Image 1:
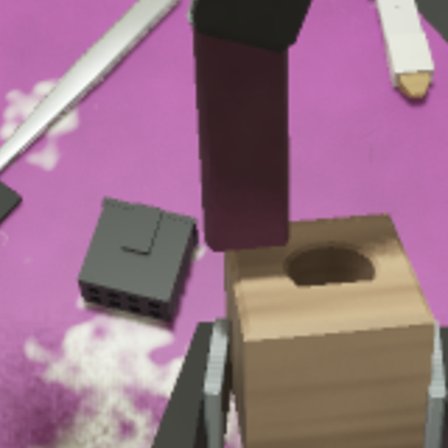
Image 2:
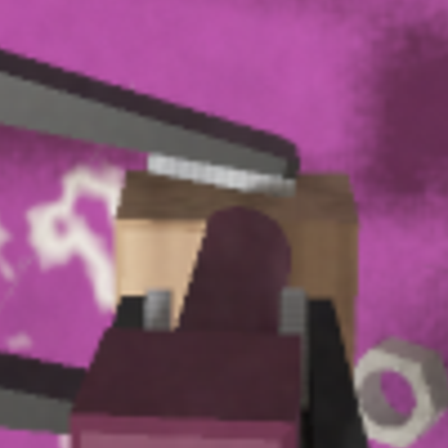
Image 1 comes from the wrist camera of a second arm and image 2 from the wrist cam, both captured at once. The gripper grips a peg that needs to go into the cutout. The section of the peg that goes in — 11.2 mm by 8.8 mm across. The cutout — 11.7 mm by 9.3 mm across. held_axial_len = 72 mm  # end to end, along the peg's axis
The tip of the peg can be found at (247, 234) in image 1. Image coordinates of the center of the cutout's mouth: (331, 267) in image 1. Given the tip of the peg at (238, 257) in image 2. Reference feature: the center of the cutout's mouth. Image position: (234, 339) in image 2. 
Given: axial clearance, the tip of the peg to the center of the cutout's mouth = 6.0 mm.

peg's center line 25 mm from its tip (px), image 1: (241, 63)
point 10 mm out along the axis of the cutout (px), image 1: (332, 202)
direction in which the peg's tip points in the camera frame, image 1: [0.03, 0.89, 0.45]
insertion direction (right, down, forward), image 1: [0.02, 0.92, 0.39]
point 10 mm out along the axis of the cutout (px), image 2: (233, 369)
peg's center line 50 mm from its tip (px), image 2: (202, 420)
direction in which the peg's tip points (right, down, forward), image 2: [0.13, -0.03, 0.99]
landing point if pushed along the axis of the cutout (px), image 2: (238, 242)
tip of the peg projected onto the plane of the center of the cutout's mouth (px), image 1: (247, 273)
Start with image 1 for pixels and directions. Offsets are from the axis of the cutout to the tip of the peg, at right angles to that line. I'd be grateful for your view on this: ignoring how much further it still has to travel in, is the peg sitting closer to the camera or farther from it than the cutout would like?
closer
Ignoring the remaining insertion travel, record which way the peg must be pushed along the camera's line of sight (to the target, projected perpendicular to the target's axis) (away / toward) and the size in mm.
Away, 1 mm
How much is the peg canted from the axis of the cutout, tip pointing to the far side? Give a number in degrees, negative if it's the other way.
3
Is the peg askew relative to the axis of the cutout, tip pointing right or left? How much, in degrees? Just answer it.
right, 1°
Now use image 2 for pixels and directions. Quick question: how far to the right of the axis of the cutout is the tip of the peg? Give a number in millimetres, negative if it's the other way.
0
